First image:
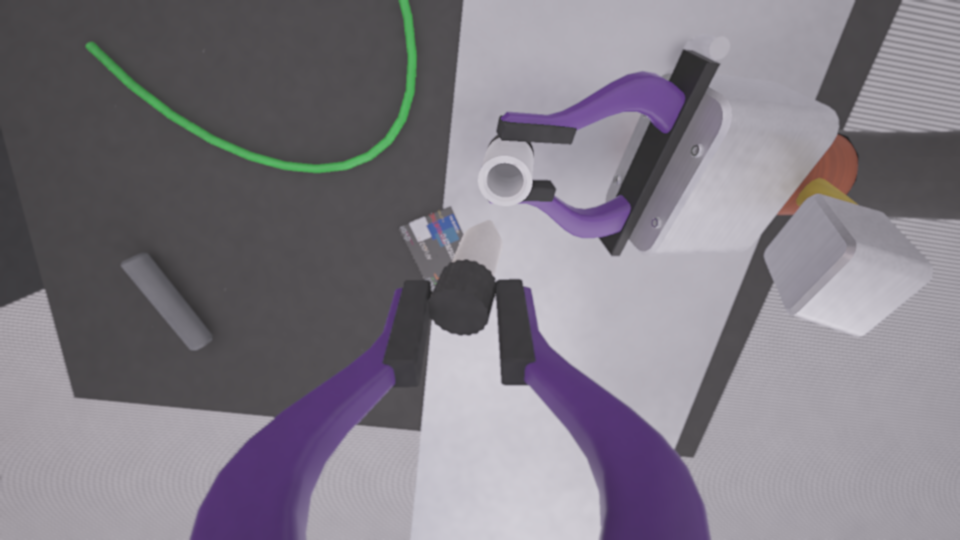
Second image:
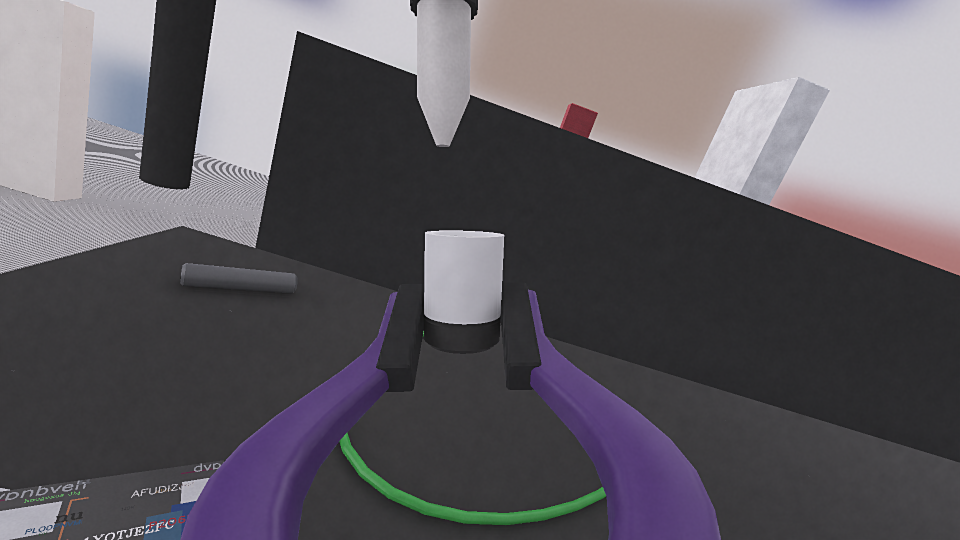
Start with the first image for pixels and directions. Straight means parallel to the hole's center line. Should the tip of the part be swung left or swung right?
It should be swung left.
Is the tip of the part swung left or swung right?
It's swung right.
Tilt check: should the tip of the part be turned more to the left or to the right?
left
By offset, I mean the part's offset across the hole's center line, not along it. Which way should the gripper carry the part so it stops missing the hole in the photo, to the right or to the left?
It should carry it to the right.
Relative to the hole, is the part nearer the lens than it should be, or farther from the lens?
Farther
